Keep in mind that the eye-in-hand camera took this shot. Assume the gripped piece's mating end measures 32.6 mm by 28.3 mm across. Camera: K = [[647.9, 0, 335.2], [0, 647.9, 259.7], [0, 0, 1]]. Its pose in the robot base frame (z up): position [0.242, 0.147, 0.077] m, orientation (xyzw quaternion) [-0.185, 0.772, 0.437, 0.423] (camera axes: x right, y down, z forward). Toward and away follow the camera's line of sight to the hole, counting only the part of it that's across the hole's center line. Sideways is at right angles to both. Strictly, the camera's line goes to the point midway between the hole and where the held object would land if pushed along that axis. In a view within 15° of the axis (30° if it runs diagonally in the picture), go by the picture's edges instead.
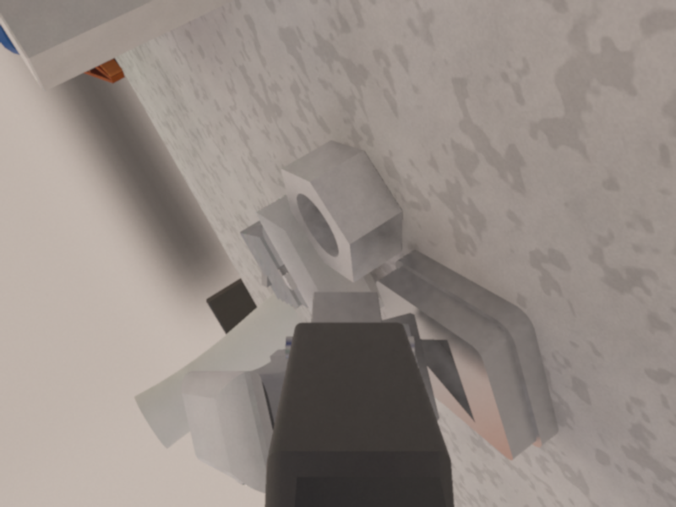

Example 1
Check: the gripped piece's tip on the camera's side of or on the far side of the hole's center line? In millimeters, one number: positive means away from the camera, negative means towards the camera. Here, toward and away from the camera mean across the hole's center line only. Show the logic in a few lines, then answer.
Leading end at [411, 366], hole at [441, 367]
Gap along the axis ≈ 7.0 mm
Pushed straight in, it lands at [428, 353]
Its miss has a component of 1.8 px away from the camera
Scale that way ≈ 0.98 px/mm
Offset = 1.8 / 0.98 = 1.8 mm
Answer: 1.8
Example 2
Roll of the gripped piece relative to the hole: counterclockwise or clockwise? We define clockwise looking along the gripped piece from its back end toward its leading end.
Counterclockwise
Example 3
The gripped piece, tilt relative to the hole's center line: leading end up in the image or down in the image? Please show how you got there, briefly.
Leading end at [411, 366]
50 mm back along its center line: [259, 412]
If it were straight, that would be at [273, 464]
The difference has a component of 48.2 px up in the image
At about 3.63 px/mm, that's 48.2 / 3.63 = 13.3 mm
Its back end leans asin(13.3 / 50) = 15° that way, so its leading end points down in the image
Answer: Down
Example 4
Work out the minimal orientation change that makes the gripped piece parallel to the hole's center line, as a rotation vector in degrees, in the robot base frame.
[-20, -10, 0]
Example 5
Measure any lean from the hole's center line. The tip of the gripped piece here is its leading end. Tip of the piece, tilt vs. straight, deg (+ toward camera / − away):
-16°
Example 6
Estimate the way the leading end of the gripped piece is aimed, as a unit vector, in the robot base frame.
[-0.17, 0.34, -0.92]
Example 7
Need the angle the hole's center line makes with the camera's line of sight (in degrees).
72
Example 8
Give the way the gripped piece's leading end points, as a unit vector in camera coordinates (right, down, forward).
[0.88, -0.18, 0.44]
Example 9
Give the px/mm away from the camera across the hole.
1.0
